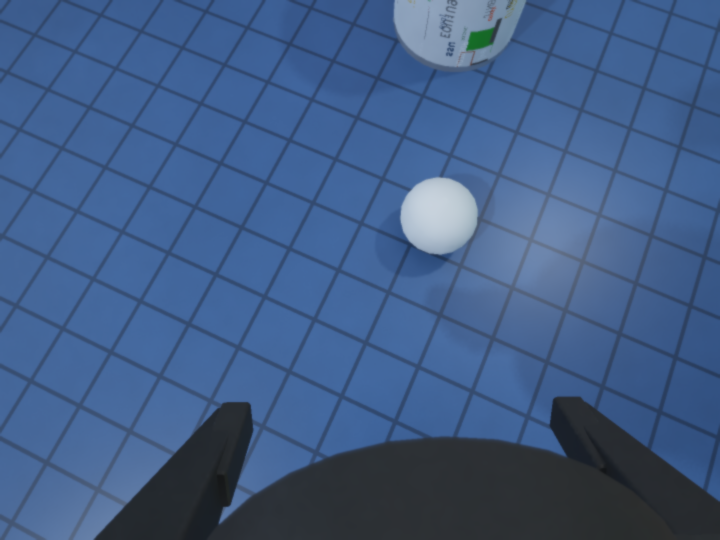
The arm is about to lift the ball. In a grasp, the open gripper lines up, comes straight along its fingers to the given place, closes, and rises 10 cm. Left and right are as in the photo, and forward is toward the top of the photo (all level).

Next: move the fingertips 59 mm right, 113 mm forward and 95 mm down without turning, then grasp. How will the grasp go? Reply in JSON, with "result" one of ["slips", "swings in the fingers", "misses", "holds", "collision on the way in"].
{"result": "collision on the way in"}
